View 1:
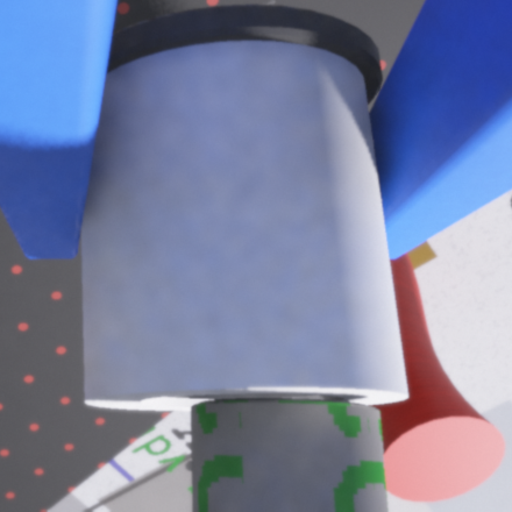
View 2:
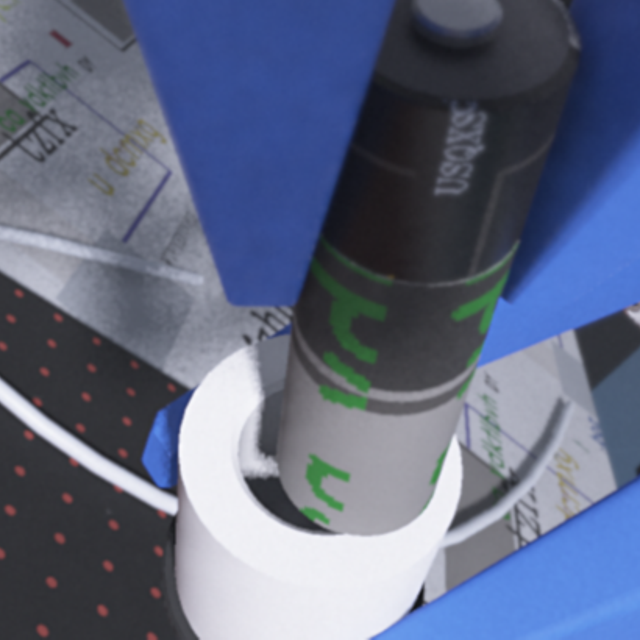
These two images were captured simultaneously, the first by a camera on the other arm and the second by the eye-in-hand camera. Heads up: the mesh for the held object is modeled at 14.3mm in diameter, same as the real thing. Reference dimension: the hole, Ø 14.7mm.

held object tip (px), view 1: (281, 404)
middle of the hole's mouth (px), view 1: (239, 401)
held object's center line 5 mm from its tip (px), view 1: (285, 471)
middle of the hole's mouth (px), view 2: (319, 451)
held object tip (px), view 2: (356, 463)
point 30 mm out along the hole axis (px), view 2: (366, 246)
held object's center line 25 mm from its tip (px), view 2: (394, 291)
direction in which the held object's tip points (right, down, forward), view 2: [0.01, 0.68, 0.74]
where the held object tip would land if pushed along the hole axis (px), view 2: (356, 465)
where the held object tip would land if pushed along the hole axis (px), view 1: (281, 399)

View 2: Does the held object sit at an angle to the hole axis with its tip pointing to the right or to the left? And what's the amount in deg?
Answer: 2 deg right

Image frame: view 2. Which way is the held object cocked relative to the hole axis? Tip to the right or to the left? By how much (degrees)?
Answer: 2 deg right

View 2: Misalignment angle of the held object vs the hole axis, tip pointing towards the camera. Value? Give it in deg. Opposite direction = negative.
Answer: 1

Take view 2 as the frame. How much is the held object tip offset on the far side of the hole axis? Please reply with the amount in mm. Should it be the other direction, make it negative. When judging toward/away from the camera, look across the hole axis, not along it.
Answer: -0.4
